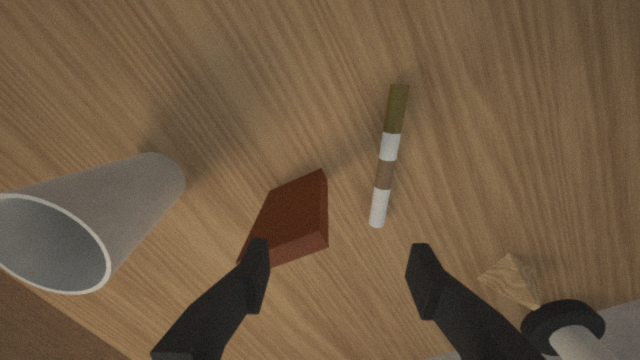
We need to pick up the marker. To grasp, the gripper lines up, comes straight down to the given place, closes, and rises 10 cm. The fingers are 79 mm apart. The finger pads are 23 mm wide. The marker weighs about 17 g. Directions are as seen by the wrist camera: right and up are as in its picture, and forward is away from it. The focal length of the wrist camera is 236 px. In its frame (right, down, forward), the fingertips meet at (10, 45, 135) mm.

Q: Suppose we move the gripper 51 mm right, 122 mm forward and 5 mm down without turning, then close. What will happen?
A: It's held firmly, and lifts cleanly.

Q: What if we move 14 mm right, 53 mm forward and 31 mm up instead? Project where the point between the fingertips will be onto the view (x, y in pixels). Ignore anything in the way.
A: (350, 197)

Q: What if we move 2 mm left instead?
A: (335, 258)
